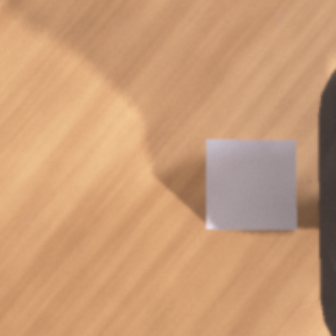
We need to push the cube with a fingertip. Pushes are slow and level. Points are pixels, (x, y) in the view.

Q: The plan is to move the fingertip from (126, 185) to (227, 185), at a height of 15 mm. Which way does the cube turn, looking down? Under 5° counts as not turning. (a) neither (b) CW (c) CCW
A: a
